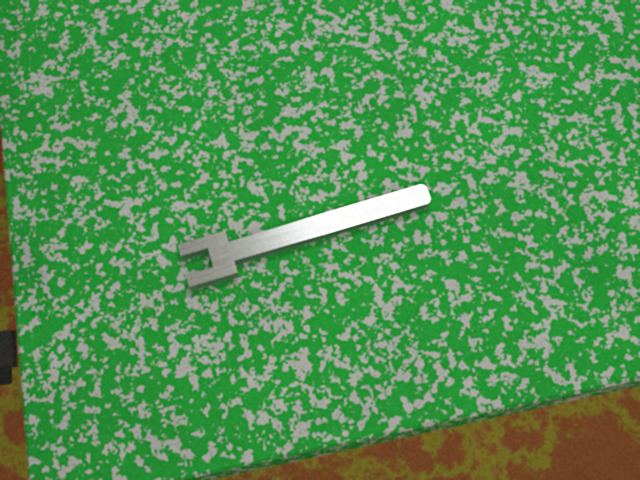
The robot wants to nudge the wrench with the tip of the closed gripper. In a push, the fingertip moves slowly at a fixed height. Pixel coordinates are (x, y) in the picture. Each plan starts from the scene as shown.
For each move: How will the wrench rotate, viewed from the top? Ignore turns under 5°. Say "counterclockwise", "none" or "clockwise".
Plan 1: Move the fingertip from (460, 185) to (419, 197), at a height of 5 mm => none
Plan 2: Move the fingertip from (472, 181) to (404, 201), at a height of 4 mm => none
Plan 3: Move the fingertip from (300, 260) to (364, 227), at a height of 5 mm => none
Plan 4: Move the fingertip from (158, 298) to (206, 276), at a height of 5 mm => none
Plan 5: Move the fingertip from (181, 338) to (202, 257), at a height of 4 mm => clockwise
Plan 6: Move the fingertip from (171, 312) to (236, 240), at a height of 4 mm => clockwise
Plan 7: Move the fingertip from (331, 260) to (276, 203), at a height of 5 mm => counterclockwise
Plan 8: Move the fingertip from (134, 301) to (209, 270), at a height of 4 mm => none
